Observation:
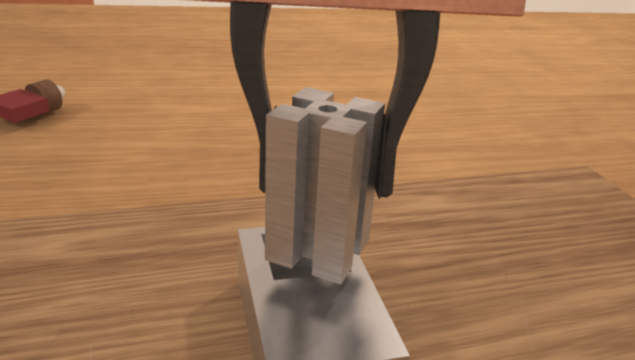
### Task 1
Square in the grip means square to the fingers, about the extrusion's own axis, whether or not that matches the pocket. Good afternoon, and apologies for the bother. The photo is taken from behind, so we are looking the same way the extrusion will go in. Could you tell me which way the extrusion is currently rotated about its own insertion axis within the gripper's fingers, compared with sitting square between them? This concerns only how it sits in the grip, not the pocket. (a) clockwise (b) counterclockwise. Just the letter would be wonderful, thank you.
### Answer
a
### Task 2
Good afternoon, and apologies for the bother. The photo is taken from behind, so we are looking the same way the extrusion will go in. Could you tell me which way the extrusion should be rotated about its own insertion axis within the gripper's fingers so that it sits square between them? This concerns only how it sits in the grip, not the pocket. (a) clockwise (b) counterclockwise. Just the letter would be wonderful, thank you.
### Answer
b
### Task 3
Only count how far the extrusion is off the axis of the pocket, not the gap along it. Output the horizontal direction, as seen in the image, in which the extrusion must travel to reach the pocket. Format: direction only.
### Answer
left
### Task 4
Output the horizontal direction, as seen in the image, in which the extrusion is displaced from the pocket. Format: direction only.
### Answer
right
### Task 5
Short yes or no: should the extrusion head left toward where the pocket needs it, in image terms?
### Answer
Yes
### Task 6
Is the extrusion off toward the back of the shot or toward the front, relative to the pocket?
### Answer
Toward the front
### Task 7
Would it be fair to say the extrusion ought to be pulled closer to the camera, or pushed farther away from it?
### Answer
pushed
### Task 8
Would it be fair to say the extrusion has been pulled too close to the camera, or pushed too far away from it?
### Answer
pulled
